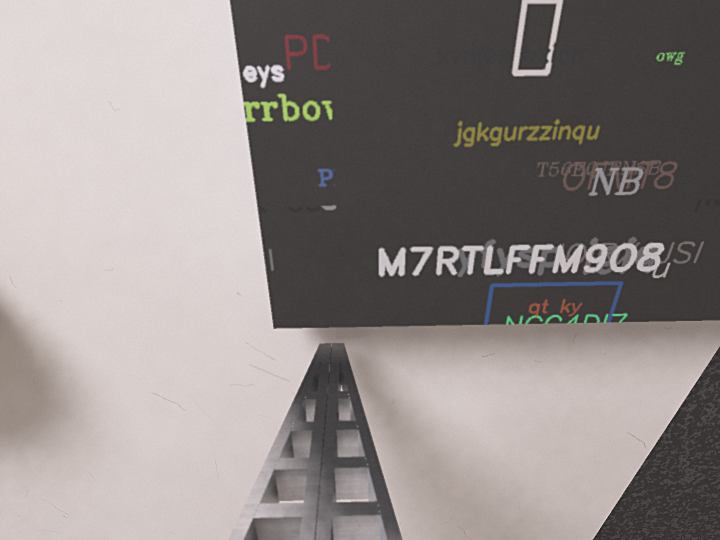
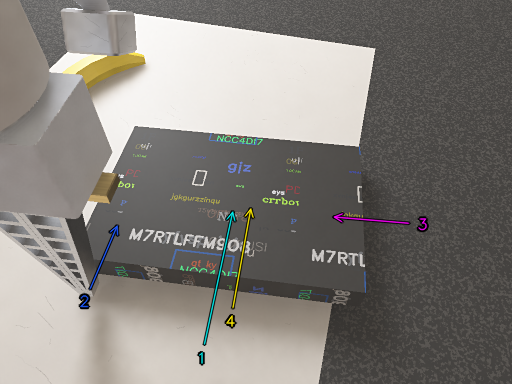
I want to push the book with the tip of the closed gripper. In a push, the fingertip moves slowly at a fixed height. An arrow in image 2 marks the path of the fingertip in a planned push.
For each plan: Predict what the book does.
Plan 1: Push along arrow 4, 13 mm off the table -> It slides, and turns counterclockwise by about 10° (seen from above).
